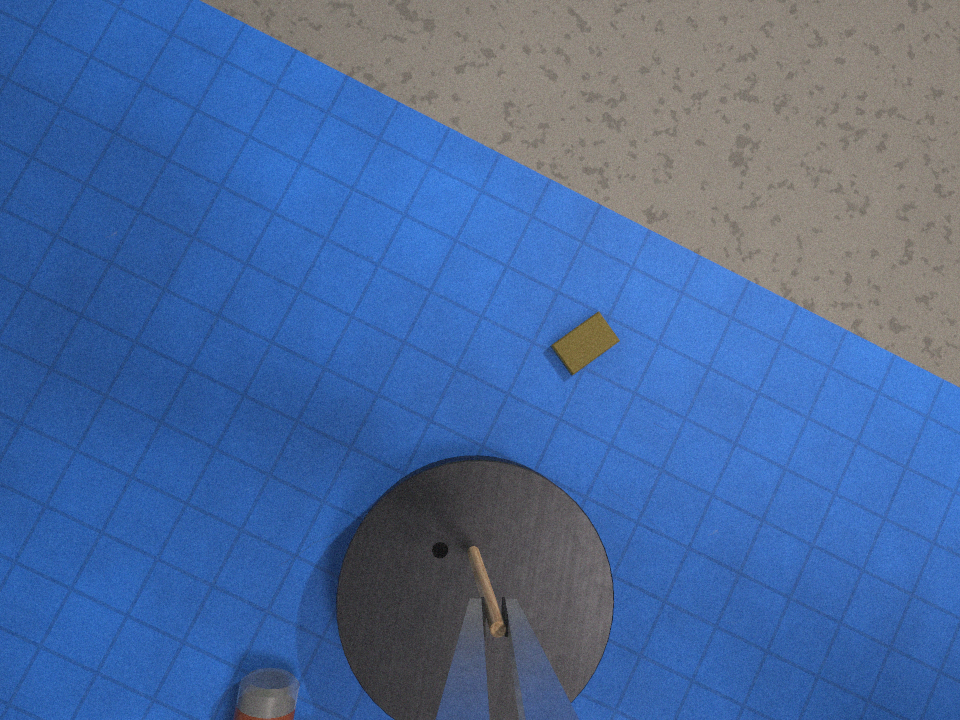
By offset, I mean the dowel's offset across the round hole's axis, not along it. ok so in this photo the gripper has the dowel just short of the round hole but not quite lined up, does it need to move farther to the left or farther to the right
farther to the left
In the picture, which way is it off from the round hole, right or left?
right
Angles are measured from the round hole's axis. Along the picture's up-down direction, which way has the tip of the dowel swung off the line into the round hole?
Upward
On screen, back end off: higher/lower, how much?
Lower, 5°
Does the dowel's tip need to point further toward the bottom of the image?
Yes
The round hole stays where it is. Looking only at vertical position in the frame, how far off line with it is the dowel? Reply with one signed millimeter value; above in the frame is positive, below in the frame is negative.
-0.6 mm
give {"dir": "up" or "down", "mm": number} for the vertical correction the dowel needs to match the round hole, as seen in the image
{"dir": "up", "mm": 0.6}
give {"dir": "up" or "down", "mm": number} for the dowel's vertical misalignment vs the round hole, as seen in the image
{"dir": "down", "mm": 0.6}
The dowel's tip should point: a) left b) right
b
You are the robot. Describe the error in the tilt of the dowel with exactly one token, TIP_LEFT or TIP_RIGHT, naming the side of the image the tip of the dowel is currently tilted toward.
TIP_LEFT
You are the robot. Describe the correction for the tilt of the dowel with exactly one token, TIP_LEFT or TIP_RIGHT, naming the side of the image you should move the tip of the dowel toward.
TIP_RIGHT
